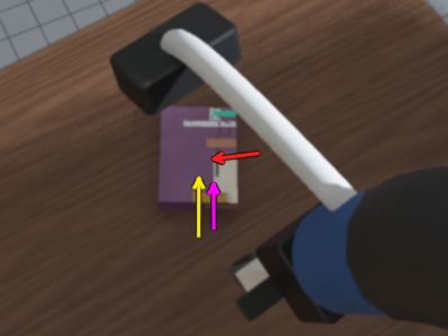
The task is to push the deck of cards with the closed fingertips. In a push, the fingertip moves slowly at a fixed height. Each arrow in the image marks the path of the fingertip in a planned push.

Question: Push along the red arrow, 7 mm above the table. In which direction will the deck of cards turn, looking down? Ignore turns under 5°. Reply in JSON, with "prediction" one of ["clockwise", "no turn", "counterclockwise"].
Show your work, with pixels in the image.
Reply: The push goes from (258, 153) to (213, 158).
In the image, it goes mostly left.
The center of mass is at (197, 158).
The push's line passes through the center of mass.
Pushing left, through the center of mass, slides it with almost no turn.
Answer: {"prediction": "no turn"}
